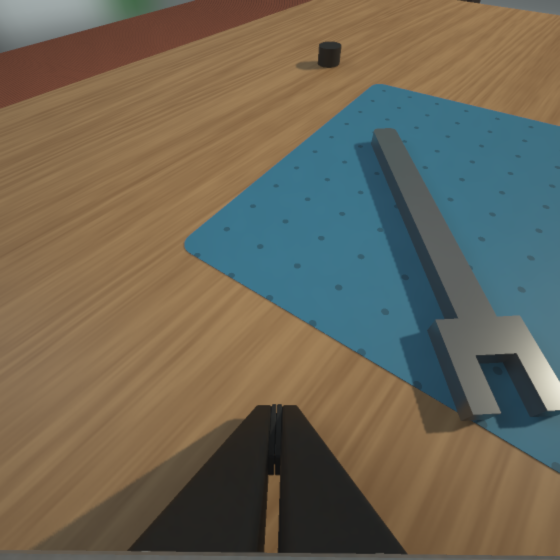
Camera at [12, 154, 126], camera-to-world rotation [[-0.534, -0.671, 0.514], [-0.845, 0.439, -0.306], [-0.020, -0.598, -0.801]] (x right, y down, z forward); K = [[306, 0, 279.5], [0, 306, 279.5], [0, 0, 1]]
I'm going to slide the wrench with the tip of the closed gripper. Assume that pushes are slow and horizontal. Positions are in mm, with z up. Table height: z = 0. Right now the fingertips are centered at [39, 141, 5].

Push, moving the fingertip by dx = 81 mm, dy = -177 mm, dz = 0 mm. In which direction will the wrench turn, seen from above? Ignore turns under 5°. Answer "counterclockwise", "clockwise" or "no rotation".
clockwise
